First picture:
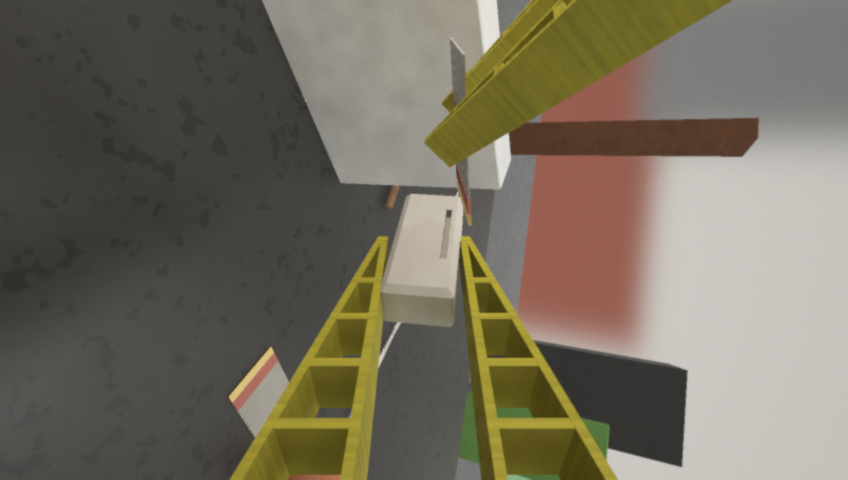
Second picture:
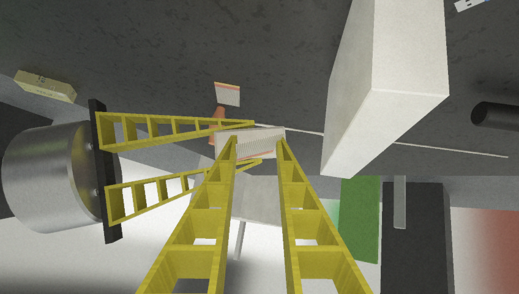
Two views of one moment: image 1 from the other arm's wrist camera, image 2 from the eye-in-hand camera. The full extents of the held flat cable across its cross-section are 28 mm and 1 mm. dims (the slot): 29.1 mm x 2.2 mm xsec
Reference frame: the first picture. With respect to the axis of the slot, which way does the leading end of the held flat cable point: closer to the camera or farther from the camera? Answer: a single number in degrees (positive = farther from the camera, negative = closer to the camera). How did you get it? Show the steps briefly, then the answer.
If it were straight, the held flat cable would be seen about 56° from end-on
It's seen about 61° from end-on
Its back end leans 61 - 56 = 5° farther from the camera, so its leading end points closer to the camera
Final answer: -5
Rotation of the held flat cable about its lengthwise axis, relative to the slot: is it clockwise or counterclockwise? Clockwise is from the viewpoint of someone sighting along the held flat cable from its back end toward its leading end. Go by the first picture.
counterclockwise
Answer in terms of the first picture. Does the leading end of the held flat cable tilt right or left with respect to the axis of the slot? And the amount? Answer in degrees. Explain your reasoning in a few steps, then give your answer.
Leading end at (463, 204)
50 mm back along its center line: (456, 48)
If it were straight, that would be at (472, 51)
The difference has a component of 15.7 px left
At about 3.64 px/mm, that's 15.7 / 3.64 = 4.3 mm
Its back end leans asin(4.3 / 50) = 5° that way, so its leading end points right
Final answer: right, 5 deg
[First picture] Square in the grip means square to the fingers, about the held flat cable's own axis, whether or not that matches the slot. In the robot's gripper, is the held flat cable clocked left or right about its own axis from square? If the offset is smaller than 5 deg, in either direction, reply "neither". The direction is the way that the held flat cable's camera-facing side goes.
right
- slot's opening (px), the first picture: (446, 231)
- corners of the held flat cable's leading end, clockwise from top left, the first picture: (456, 186), (459, 186), (471, 224), (468, 225)
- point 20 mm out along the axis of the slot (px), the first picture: (447, 184)
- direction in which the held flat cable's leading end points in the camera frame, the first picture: [0.09, 0.83, 0.55]
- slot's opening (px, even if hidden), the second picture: (253, 151)
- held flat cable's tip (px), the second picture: (253, 156)
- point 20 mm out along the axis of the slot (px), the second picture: (253, 147)
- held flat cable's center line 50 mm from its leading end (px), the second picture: (260, 139)
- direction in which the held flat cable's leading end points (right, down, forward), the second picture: [-0.09, 0.23, 0.97]
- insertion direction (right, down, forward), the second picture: [-0.02, 0.14, 0.99]
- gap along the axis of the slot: 12.8 mm
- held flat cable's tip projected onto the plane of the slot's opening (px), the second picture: (253, 158)
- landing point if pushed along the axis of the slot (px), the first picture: (461, 233)
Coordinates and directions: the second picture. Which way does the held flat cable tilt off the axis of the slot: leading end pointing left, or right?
left
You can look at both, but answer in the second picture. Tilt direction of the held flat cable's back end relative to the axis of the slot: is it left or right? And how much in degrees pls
right, 4 deg
